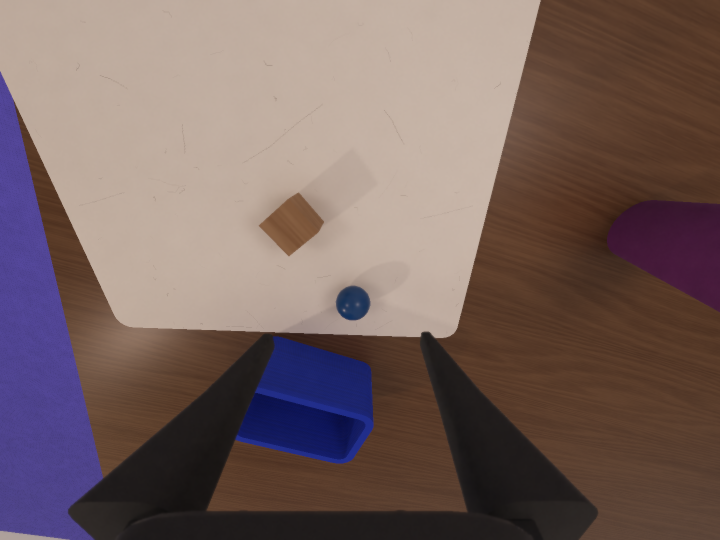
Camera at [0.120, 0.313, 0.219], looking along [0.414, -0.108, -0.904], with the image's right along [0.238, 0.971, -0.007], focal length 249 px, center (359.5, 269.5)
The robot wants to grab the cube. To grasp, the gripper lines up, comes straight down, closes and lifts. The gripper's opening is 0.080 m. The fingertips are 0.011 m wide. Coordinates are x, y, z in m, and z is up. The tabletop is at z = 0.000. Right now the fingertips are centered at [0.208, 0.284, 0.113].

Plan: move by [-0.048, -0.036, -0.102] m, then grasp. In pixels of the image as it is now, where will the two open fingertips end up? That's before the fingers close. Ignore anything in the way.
[251, 223] and [344, 221]

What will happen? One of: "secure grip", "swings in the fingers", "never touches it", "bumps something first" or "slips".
secure grip

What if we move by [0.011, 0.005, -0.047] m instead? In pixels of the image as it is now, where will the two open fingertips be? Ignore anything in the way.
[306, 306] and [415, 304]

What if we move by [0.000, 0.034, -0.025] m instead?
[338, 302] and [467, 300]

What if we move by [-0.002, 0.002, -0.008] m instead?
[280, 328] and [421, 326]

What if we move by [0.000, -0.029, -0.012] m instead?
[234, 336] and [367, 334]

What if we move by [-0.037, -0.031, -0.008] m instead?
[195, 287] and [347, 285]

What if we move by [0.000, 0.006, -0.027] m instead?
[295, 310] and [420, 308]

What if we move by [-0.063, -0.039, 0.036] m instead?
[55, 291] and [297, 287]

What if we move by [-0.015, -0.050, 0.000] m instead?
[177, 336] and [324, 334]
